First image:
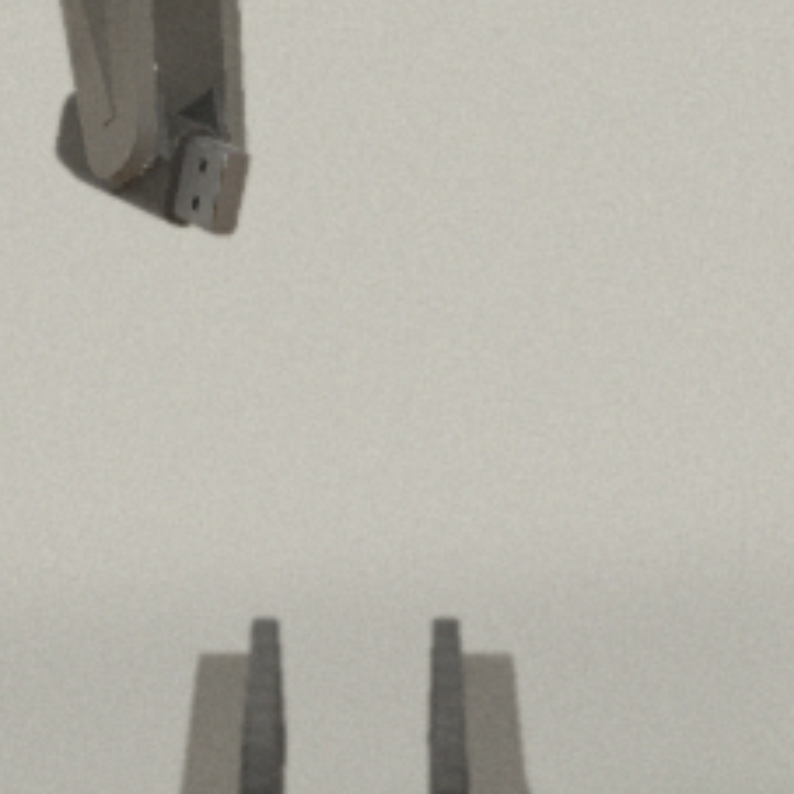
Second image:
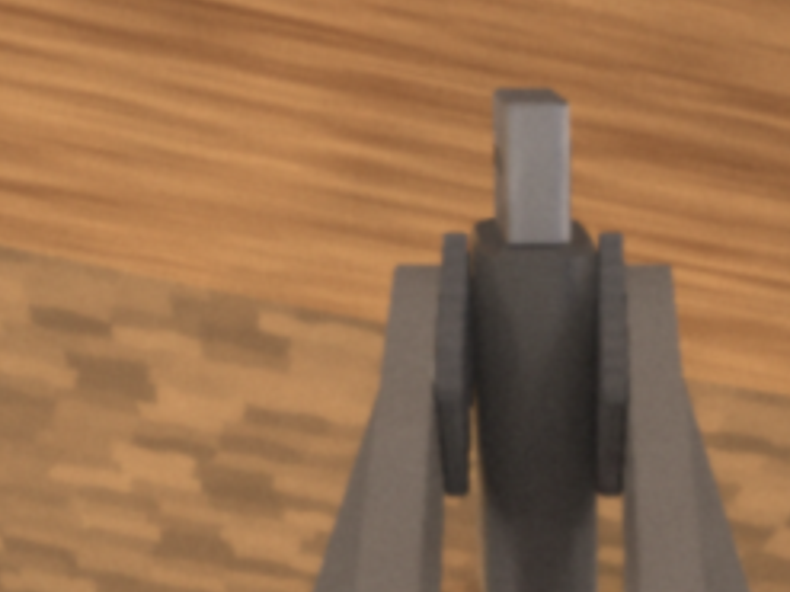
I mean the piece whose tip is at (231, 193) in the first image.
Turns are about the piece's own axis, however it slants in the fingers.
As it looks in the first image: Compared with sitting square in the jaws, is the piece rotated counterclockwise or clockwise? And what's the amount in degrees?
Counterclockwise, 6°
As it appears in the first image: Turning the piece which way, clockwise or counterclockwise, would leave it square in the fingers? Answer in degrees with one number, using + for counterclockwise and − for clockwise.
-6
